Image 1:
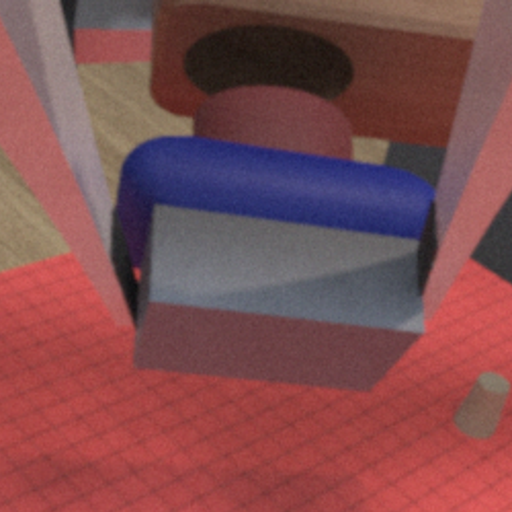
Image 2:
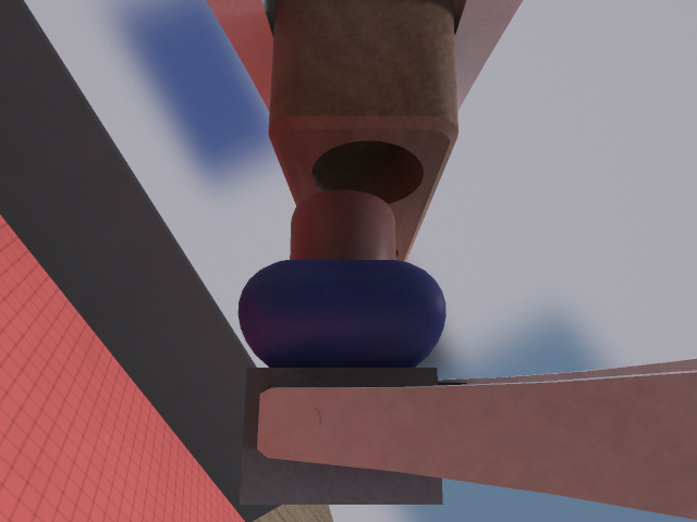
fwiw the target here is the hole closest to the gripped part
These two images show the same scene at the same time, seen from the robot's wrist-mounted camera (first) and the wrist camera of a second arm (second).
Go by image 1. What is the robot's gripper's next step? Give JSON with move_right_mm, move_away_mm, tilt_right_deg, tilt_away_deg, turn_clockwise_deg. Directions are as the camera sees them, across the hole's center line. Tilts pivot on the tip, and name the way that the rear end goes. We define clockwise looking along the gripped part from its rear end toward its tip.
{"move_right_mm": -0.7, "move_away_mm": -5.1, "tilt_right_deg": 1, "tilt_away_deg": 1, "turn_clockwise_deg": -2}
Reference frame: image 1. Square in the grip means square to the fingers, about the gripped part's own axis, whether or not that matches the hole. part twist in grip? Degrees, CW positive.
+15°
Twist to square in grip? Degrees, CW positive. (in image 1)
-15°
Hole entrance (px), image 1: [269, 70]
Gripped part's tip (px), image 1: [273, 123]
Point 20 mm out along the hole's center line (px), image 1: [269, 163]
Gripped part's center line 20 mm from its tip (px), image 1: [272, 215]
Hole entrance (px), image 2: [367, 178]
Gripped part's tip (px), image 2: [343, 218]
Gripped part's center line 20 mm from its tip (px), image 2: [342, 316]
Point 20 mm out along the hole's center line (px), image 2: [366, 276]
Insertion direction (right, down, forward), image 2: [0.01, -0.97, 0.23]
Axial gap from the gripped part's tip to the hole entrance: 8 mm
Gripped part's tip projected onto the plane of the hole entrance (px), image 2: [343, 182]
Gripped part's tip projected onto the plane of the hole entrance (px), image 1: [272, 89]
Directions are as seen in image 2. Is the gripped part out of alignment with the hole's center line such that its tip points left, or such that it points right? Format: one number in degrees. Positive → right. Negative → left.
-1
